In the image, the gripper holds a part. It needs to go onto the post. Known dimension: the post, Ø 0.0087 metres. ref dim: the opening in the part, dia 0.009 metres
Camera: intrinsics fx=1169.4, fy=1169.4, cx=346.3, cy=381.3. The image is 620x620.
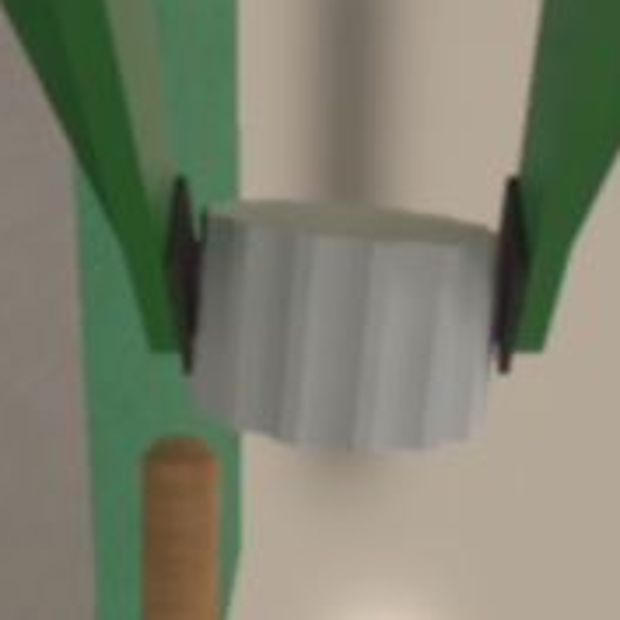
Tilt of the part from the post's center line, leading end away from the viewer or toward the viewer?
away

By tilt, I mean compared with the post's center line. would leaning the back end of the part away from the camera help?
yes

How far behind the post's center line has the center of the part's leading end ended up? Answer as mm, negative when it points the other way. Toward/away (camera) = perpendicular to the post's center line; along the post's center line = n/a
-2.7

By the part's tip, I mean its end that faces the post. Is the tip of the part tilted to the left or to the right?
The tip is tilted to the left.

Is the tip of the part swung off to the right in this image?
No.

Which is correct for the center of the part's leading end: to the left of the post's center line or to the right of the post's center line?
right

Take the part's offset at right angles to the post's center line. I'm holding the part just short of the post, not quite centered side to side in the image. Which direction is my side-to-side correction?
Leftward.

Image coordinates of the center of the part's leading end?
(336, 405)

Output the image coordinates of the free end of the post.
(179, 437)

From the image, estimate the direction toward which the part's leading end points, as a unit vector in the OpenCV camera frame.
[-0.09, 0.96, 0.25]

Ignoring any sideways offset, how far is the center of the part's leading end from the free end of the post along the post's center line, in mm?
4.2 mm

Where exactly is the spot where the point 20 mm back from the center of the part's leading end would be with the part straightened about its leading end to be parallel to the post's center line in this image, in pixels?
(340, 221)

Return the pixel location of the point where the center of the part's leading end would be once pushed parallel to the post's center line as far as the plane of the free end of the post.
(335, 443)

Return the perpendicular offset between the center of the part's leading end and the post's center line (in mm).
17.5 mm
